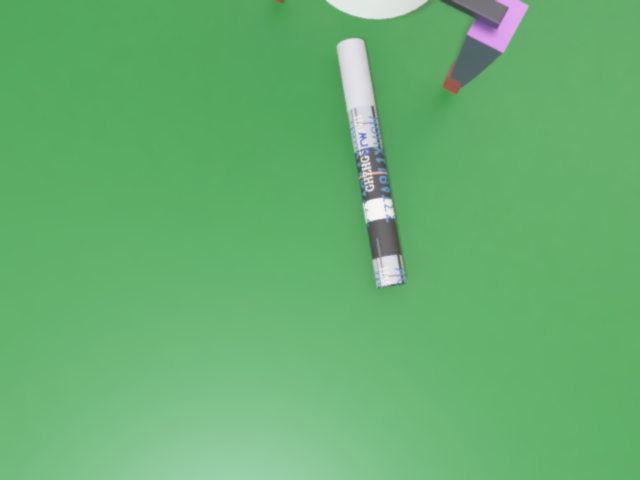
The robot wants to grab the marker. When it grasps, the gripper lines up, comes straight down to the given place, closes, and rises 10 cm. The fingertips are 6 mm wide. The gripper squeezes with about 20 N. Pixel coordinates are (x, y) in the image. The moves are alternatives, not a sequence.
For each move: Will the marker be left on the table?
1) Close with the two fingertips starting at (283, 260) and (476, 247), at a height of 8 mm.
No.
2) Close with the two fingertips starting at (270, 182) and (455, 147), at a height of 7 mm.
No.
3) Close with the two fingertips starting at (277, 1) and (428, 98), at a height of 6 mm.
Yes.
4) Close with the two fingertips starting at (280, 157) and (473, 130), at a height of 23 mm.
Yes.
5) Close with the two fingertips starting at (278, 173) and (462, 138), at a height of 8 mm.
No.
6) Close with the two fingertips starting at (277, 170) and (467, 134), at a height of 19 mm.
Yes.
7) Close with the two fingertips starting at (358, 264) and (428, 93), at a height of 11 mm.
Yes.
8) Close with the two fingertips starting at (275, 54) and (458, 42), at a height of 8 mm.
No.
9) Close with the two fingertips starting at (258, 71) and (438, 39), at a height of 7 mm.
No.
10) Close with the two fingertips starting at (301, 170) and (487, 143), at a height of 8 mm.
No.
